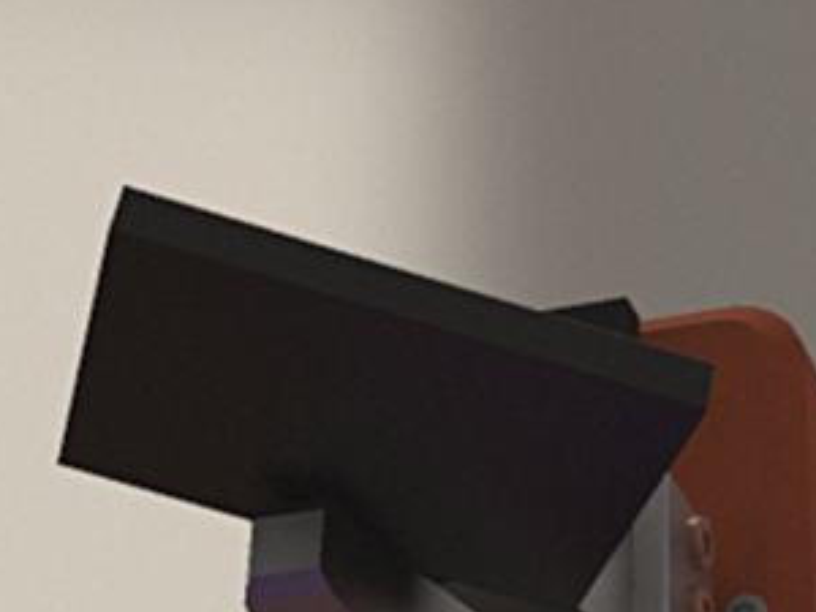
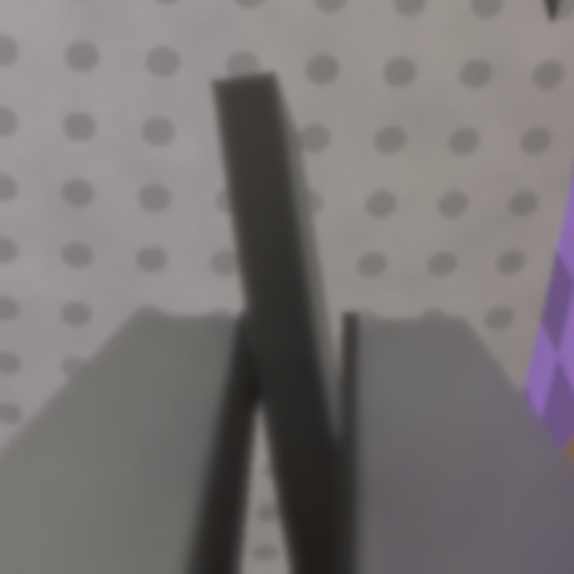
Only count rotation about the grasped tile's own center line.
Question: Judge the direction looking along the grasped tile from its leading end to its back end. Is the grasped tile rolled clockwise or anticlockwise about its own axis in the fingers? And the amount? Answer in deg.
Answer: clockwise, 9°

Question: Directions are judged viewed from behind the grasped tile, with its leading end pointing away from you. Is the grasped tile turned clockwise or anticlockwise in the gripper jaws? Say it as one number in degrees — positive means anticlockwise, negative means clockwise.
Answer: 9

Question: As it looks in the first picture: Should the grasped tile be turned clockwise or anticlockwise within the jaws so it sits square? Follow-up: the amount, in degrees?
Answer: anticlockwise, 9°

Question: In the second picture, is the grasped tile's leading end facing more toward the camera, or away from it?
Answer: away
